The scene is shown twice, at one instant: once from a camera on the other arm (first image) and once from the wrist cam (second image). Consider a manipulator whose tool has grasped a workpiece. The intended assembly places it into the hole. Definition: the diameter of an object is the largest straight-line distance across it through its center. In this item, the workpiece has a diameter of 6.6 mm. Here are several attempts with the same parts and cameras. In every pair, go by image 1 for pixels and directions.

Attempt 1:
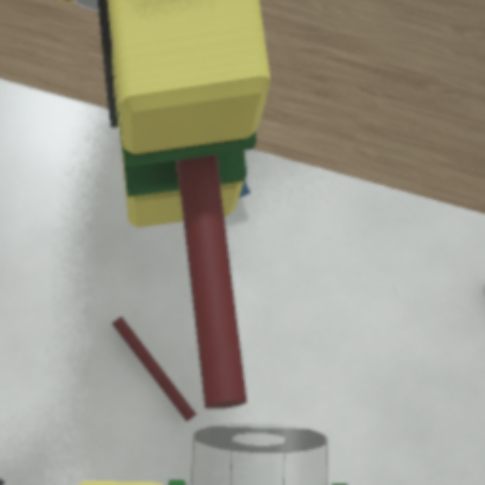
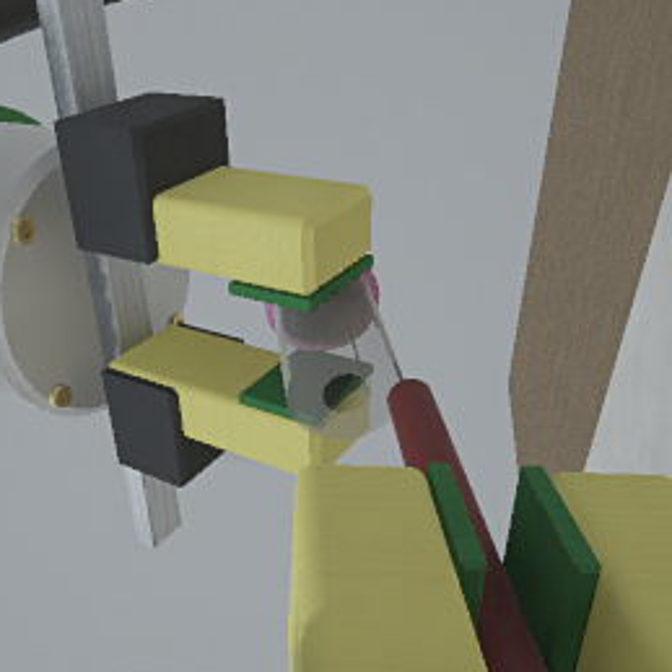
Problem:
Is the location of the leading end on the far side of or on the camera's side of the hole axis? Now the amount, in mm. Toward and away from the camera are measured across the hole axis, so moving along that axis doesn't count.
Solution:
Far side, 7.4 mm
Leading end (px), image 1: [225, 405]
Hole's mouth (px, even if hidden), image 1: [258, 439]
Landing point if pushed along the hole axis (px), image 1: [223, 449]

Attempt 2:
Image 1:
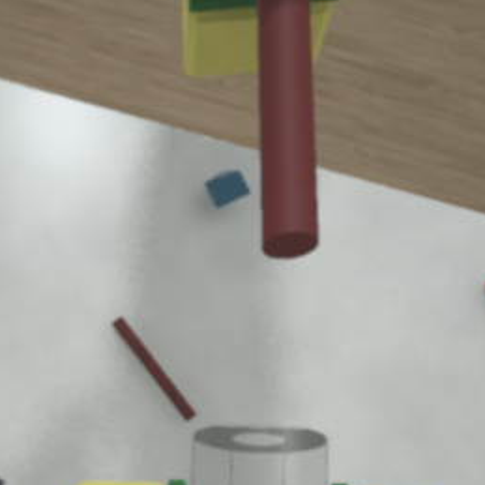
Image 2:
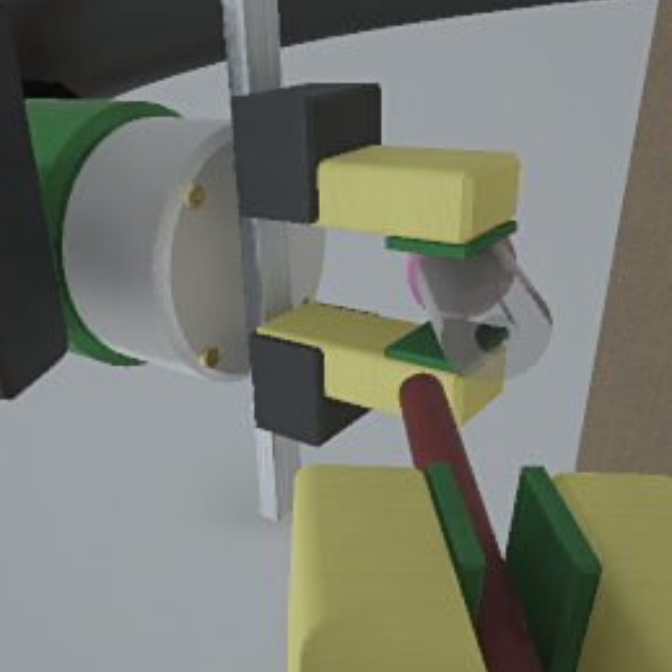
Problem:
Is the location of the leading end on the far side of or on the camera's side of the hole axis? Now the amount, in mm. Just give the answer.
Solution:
Camera's side, 15.1 mm
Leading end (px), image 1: [290, 246]
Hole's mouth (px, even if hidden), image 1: [258, 439]
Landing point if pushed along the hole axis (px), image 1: [285, 409]
